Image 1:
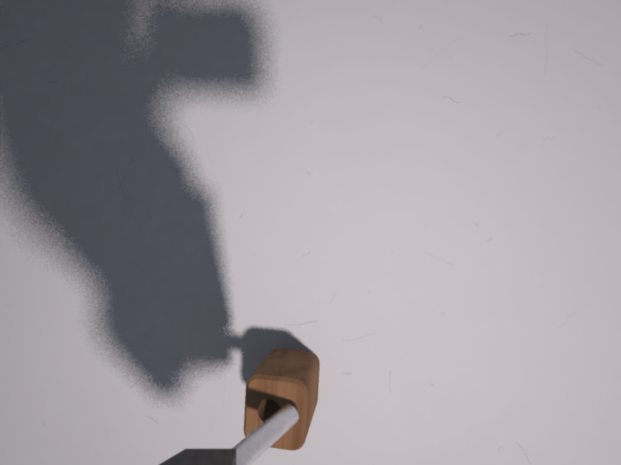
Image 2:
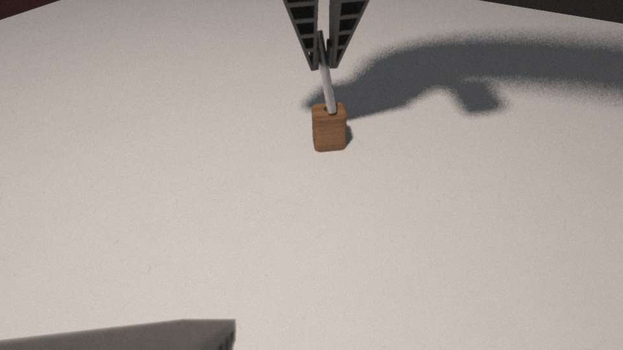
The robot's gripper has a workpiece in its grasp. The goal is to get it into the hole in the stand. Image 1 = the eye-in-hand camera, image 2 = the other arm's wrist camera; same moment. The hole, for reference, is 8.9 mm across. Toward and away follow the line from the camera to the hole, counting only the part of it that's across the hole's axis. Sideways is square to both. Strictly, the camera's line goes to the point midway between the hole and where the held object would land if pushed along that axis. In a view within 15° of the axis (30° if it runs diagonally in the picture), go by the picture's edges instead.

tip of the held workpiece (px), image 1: (291, 412)
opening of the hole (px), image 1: (269, 411)
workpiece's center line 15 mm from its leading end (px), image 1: (264, 436)
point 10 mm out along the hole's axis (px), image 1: (261, 425)
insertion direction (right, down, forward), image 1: [0.16, -0.01, 0.99]
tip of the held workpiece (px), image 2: (332, 113)
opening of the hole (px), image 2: (329, 108)
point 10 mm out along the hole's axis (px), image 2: (329, 97)
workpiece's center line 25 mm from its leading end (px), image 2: (326, 80)
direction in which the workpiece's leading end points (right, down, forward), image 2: [0.19, 0.92, 0.34]
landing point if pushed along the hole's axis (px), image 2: (332, 114)
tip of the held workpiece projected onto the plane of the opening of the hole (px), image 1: (292, 411)
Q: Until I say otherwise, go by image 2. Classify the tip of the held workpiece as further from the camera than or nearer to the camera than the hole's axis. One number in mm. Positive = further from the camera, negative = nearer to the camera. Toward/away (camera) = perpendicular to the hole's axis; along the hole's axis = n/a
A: -8.1
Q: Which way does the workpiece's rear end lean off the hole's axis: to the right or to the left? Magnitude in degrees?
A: 10° left
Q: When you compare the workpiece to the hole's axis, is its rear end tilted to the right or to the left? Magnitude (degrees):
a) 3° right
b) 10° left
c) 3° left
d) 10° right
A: b
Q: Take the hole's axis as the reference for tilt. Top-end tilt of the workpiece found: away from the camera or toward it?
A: The top end is tilted 22° away from the camera.
